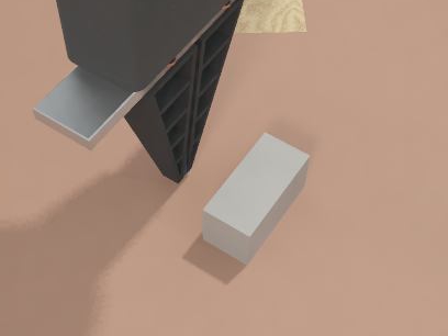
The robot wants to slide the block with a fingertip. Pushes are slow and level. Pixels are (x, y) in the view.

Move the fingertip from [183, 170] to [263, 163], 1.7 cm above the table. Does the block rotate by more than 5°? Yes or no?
Yes
